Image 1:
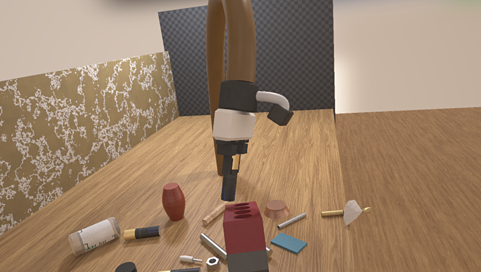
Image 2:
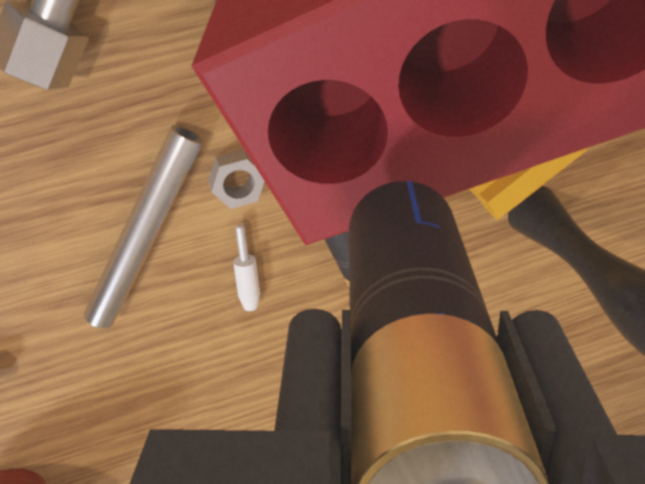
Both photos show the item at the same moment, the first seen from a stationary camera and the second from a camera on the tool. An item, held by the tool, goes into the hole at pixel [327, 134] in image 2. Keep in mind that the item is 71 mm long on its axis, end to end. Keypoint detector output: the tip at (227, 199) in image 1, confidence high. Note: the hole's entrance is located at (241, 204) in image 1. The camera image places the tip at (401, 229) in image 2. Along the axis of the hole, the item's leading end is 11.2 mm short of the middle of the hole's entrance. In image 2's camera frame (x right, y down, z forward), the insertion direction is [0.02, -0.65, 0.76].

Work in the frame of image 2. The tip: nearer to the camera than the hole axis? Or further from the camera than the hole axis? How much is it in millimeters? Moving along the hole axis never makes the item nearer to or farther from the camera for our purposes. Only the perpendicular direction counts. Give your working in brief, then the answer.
Image 2: tip at (401, 229), hole at (327, 134)
Image 1: tip at (227, 199), hole at (241, 204)
Let g be the gap along the axis, d the offset away from image 2's camera, and s the offset to the right in image 2
s ≈ 13.7 mm
In image 2 it looks 18.1 mm out along the axis: 0.52 g + 0.85 d - 0.08 s = 18.1
In image 1 it looks 9.7 mm out along the axis: 0.98 g + 0.06 d - 0.16 s = 9.7
Solving: g = 11.2 mm, d = 15.7 mm
Answer: 15.7 mm further
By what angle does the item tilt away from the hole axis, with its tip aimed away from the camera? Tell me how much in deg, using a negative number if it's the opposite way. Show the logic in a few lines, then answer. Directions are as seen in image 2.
Tip at (401, 229)
50 mm back along its center line: (429, 389)
If it were straight, that would be at (425, 452)
The difference has a component of 52.9 px nearer to the camera
At about 4.31 px/mm, that's 52.9 / 4.31 = 12.3 mm
Its back end leans asin(12.3 / 50) = 14° that way, so its tip points further from the camera
Answer: +14
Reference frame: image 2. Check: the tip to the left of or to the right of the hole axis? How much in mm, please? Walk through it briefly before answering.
Tip at (401, 229), hole at (327, 134)
Gap along the axis ≈ 11.2 mm
Pushed straight in, it lands at (397, 196)
Its miss has a component of 67.4 px to the right
Scale that way ≈ 4.9 px/mm
Offset = 67.4 / 4.9 = 13.8 mm
Answer: 13.8 mm right
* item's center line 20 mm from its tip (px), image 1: (229, 186)
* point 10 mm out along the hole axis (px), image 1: (240, 198)
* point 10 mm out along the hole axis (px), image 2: (326, 163)
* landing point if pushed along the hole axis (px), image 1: (228, 207)
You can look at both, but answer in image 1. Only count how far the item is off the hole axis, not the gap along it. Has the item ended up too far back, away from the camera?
No
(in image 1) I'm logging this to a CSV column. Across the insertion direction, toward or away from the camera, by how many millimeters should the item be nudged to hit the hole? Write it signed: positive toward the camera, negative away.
-6.8
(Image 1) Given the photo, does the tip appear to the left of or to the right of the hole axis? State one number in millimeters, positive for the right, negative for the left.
-19.8
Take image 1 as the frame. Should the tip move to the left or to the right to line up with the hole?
right
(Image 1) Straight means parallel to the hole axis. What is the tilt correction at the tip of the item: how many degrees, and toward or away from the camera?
6° toward the camera
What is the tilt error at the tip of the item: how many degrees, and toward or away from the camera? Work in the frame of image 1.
6° away from the camera
